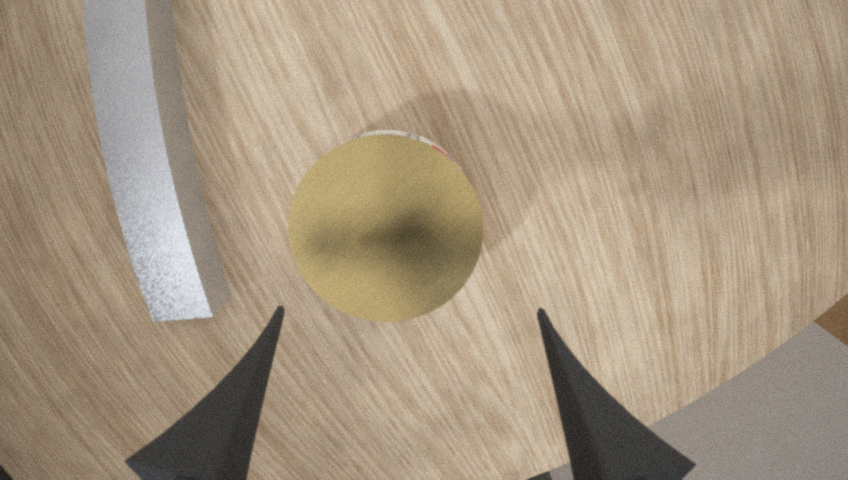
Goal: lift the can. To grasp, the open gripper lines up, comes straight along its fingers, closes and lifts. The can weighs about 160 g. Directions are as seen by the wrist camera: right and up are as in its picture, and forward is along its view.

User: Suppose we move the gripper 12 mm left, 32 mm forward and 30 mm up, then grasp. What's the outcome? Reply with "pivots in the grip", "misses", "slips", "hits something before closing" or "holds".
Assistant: holds
